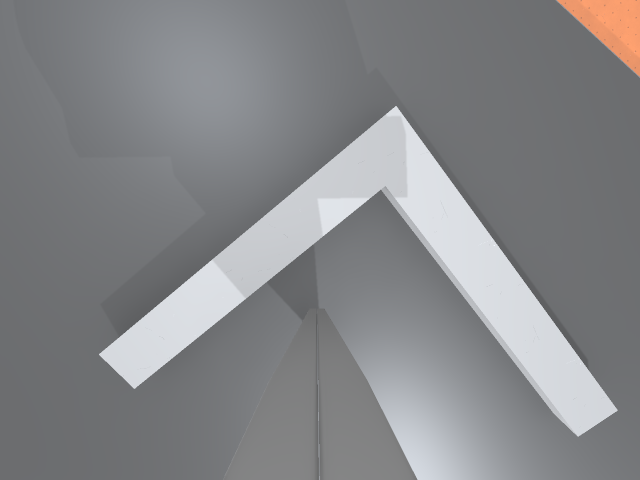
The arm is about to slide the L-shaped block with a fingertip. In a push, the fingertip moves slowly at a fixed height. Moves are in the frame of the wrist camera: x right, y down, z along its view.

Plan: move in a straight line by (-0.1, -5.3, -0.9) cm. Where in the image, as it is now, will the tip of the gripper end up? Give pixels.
(314, 186)

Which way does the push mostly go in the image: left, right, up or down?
up

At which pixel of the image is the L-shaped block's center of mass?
(377, 276)

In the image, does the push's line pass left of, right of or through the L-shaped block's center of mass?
Left of it

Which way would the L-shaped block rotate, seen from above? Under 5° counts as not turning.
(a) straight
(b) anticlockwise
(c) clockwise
c
